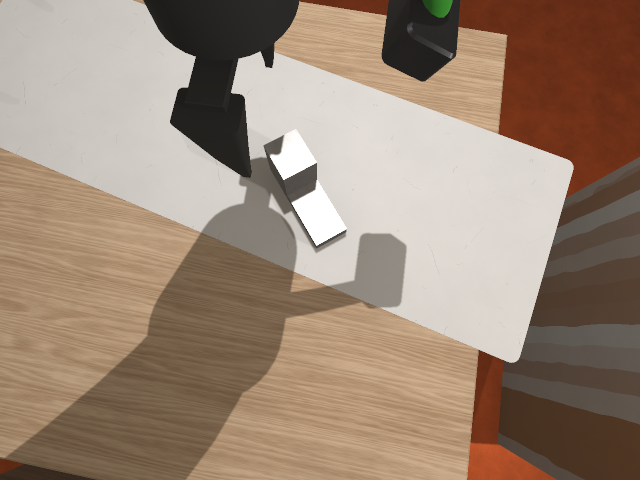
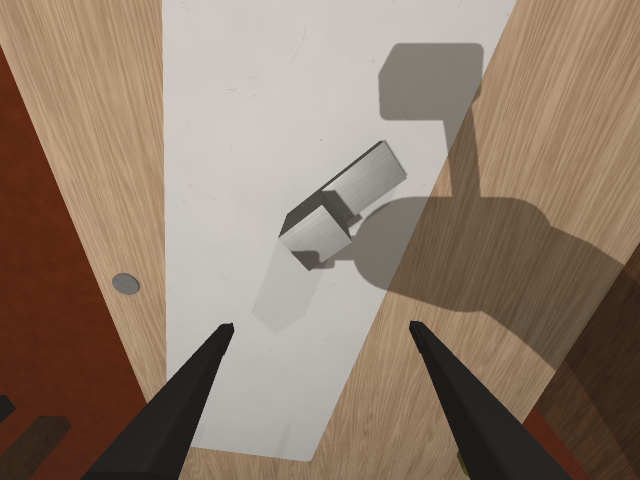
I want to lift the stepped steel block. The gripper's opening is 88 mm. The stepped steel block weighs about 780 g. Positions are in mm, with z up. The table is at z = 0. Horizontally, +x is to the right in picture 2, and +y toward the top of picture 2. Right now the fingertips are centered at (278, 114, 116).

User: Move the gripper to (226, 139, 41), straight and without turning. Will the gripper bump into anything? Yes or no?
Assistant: Yes

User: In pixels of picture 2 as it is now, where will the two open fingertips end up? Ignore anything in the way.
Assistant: (190, 225) and (309, 223)

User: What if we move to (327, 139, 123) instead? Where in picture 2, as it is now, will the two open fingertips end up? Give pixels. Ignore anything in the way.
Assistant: (332, 294) and (536, 292)

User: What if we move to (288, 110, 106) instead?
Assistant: (260, 318) and (421, 316)

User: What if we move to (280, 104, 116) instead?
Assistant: (240, 340) and (410, 338)

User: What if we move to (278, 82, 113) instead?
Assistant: (243, 364) and (398, 362)
